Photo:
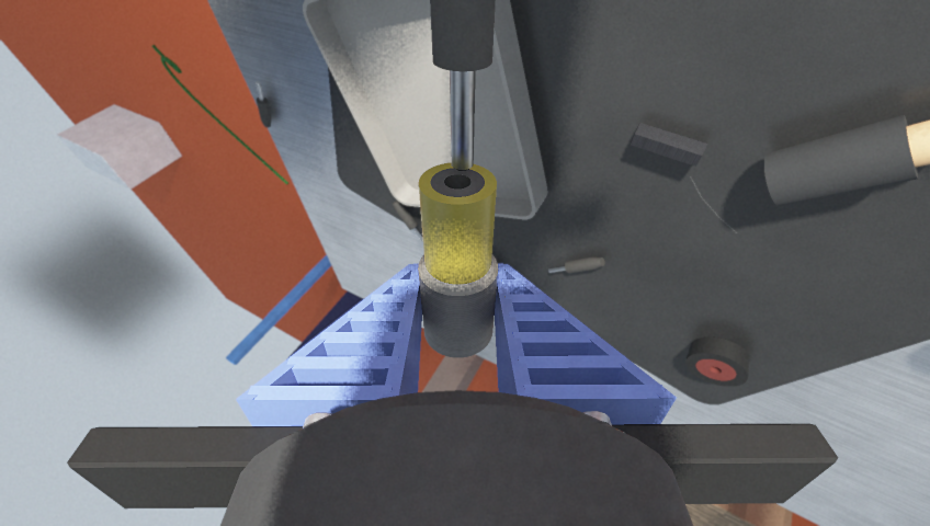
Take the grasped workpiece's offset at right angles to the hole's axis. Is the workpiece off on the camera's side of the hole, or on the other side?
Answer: the other side
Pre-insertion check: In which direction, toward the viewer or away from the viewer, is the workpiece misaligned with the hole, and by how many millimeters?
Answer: Away from the viewer, 2.8 mm
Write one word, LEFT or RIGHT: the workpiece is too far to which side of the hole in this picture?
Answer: RIGHT
